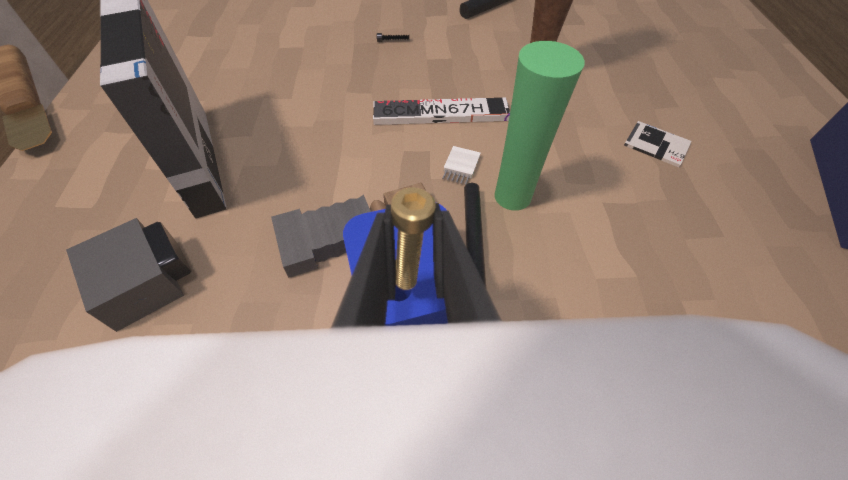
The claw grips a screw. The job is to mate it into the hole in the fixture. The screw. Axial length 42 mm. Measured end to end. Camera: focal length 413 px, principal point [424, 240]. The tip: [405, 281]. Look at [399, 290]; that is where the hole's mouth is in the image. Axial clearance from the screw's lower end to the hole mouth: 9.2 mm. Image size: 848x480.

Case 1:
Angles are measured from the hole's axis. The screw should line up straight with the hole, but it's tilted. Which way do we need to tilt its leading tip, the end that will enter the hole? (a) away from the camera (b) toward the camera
a
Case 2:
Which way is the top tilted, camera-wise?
Away from the camera.
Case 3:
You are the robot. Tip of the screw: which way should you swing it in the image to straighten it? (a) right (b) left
a
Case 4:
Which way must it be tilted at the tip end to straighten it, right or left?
right
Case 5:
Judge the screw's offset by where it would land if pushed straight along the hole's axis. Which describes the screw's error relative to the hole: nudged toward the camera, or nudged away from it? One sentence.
It's nudged toward the camera.
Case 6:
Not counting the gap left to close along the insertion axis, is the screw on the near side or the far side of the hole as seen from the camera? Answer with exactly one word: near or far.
near
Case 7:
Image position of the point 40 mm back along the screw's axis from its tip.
[413, 205]
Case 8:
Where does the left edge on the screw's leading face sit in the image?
[395, 281]
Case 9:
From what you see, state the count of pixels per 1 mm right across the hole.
2.7
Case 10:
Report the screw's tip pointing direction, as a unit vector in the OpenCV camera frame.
[-0.09, 0.61, 0.79]
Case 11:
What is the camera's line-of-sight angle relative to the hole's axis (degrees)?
28°
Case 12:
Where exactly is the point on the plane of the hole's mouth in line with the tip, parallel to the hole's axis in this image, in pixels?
[406, 293]
